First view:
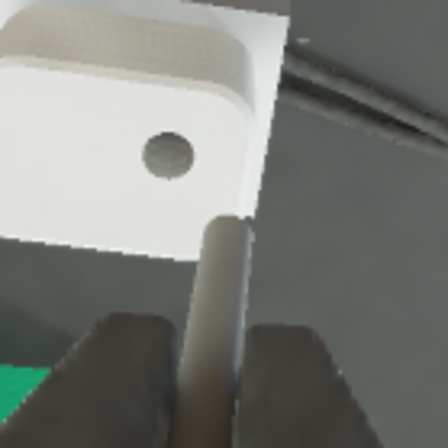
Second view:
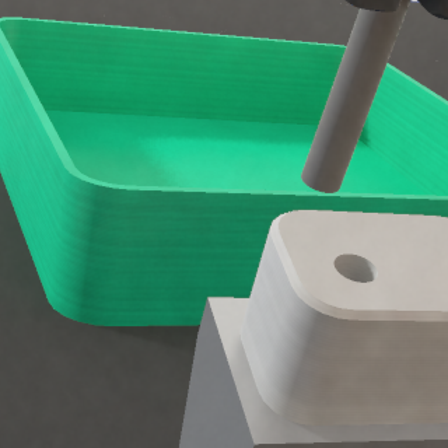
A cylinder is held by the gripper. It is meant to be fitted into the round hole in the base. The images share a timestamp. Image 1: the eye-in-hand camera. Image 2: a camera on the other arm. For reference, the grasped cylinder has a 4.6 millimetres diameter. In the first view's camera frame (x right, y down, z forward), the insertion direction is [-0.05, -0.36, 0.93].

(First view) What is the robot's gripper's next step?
Swing the cylinder's tail end 3° right, pivoting on its leading end. Move the cylinder 6.4 mm left and 2.9 mm to the near side. Then slide it straight in.
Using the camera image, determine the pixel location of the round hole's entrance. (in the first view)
(168, 156)
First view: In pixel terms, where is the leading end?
(227, 235)
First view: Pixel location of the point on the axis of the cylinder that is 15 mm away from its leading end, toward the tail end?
(215, 327)
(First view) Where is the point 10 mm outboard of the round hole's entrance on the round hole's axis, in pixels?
(161, 202)
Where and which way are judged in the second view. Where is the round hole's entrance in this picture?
(355, 268)
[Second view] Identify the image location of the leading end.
(320, 181)
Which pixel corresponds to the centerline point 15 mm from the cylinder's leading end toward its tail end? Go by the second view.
(363, 65)
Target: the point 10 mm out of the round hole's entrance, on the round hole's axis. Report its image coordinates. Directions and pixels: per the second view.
(379, 198)
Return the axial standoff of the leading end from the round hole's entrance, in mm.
10.3
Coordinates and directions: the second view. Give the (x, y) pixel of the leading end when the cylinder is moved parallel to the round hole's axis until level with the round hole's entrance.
(298, 253)
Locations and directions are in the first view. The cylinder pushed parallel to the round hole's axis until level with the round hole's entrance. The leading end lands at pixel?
(229, 186)
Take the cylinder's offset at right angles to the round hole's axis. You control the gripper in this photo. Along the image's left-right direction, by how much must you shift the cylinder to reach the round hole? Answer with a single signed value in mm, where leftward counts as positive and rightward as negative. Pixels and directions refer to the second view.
-6.9 mm
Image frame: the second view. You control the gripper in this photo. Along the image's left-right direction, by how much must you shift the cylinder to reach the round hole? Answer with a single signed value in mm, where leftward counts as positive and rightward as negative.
-6.9 mm
